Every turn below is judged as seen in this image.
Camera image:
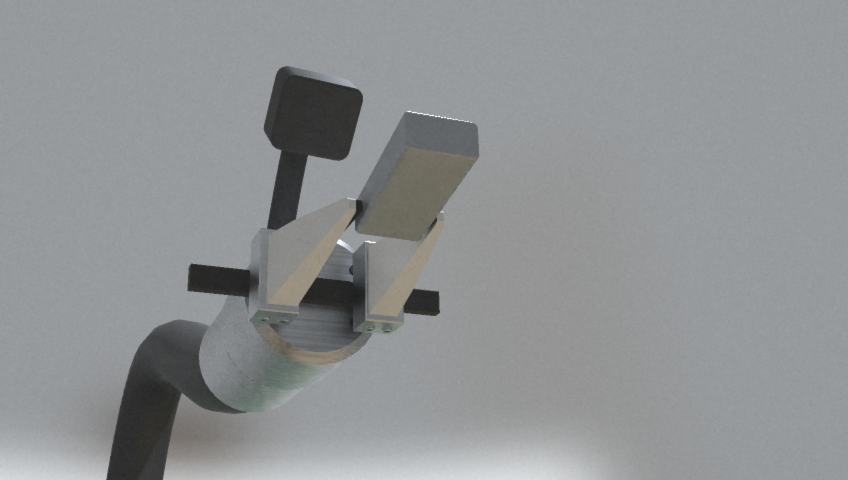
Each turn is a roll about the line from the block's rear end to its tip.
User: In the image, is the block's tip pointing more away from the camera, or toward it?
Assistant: Toward
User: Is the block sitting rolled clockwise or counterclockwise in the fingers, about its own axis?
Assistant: Clockwise
